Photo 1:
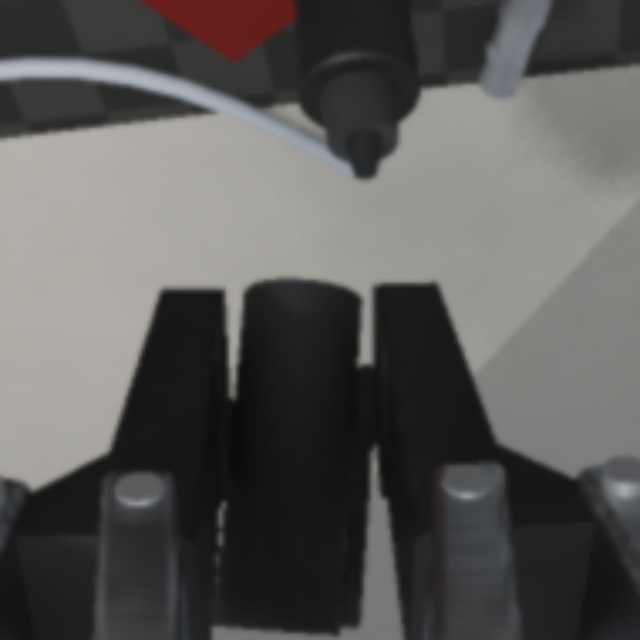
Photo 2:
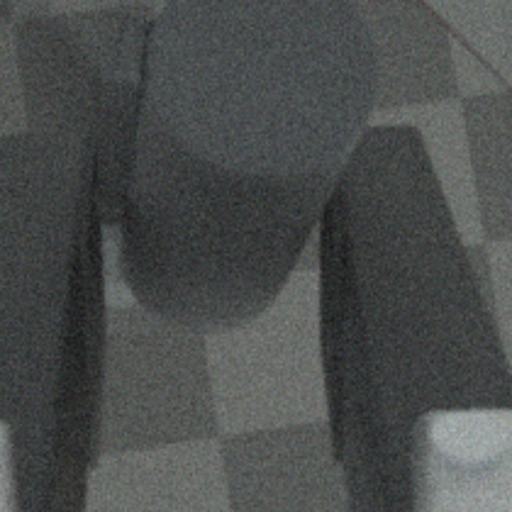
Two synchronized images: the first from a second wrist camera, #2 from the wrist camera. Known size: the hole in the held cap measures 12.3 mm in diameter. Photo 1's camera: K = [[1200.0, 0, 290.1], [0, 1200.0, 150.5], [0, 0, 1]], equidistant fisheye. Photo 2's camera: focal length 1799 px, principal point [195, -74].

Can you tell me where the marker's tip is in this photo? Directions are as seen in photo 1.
[365, 172]
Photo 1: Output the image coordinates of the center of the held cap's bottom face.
[303, 295]
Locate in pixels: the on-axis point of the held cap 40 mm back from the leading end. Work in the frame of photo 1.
[279, 596]
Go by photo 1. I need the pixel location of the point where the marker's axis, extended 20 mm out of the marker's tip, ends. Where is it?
[375, 291]
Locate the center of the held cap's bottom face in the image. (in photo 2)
[205, 247]
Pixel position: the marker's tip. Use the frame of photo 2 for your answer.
[113, 256]
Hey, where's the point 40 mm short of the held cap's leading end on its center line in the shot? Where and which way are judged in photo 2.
[255, 87]
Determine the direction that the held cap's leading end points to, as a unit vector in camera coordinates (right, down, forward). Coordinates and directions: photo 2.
[-0.08, 0.44, 0.89]
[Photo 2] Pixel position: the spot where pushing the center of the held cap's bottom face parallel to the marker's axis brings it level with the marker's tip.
[207, 245]
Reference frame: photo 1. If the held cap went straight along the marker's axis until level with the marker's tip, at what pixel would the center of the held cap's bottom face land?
[299, 178]
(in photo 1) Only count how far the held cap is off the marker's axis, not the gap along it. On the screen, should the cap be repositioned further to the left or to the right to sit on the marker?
It should be repositioned further to the right.
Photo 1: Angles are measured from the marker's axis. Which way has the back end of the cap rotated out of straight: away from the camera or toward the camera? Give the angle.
Away from the camera, 16°
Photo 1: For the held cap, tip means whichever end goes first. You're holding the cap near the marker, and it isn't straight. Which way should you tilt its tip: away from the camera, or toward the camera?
away
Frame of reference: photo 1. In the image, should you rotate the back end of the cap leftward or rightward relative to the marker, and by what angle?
Rightward, 7°
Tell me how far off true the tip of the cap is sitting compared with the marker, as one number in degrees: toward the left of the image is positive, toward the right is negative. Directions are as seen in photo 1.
-7°
